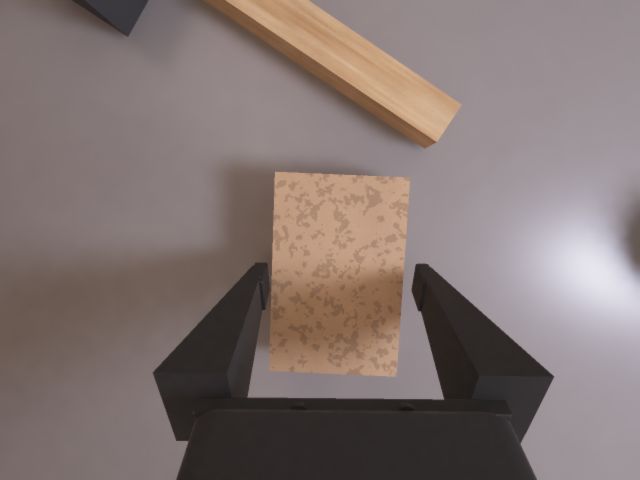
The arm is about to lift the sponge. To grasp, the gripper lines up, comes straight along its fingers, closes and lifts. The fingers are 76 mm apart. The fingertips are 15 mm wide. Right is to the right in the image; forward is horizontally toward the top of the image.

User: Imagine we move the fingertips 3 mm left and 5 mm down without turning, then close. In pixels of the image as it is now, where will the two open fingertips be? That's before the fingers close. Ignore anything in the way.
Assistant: (264, 274) and (405, 275)

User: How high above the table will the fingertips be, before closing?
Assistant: 18 mm

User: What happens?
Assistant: It's held firmly, and lifts cleanly.
